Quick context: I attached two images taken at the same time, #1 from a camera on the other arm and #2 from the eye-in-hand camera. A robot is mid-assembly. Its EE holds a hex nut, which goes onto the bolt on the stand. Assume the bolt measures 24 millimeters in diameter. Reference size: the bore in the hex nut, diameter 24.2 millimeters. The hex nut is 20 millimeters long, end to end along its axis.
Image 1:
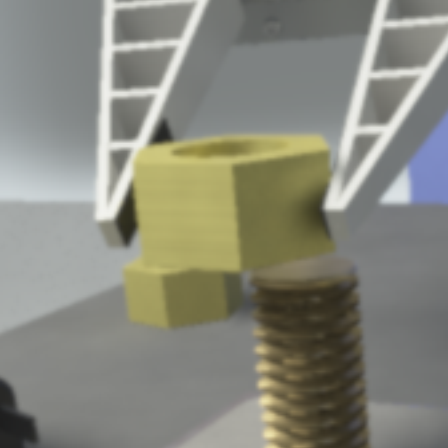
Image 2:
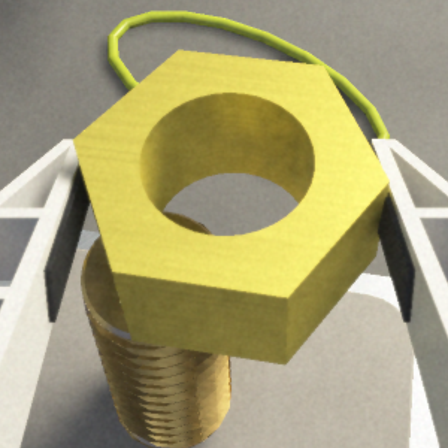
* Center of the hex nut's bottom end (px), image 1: [239, 247]
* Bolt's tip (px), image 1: [302, 267]
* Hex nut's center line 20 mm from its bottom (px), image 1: [231, 150]
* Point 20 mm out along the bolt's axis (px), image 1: [294, 171]
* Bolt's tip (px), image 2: [153, 271]
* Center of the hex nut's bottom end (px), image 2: [232, 237]
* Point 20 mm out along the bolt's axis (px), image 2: [141, 201]
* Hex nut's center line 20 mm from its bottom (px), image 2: [227, 161]
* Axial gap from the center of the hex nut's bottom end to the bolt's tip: 5.1 mm
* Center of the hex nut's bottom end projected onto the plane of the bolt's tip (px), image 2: [232, 253]
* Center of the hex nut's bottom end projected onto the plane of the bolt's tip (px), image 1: [242, 272]
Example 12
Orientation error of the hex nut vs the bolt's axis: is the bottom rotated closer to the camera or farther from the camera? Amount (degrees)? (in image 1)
Farther, 1°
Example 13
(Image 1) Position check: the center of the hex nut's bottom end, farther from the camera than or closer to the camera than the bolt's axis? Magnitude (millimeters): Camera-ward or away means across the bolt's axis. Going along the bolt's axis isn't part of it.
Farther, 1.1 mm
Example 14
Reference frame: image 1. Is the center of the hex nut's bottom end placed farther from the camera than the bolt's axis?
Yes
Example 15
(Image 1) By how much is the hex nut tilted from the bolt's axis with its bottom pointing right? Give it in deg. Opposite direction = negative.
-1
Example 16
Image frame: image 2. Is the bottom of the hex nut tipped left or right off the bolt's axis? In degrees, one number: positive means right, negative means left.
1
